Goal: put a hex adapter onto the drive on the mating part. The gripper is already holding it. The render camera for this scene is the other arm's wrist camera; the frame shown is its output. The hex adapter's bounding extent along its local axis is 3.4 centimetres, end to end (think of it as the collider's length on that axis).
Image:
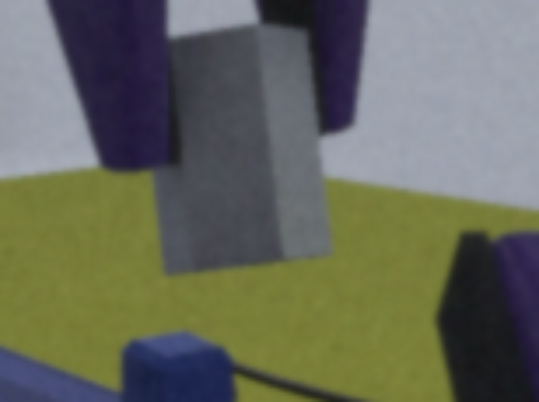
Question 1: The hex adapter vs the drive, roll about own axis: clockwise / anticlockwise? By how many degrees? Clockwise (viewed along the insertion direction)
13 degrees clockwise
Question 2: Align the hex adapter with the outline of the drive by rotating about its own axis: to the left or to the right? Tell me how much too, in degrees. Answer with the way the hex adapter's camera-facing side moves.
13 degrees right
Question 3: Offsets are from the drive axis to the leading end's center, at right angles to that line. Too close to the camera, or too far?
Too far.
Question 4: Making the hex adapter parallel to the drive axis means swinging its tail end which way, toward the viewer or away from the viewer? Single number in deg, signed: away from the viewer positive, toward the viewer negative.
-14
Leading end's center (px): (247, 265)
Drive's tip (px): (176, 343)
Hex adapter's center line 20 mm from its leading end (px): (231, 135)
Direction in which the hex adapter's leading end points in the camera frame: [0.12, 0.99, 0.02]
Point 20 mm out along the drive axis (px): (179, 211)
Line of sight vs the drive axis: 73 degrees
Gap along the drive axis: 10.3 mm
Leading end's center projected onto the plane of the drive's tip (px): (244, 330)
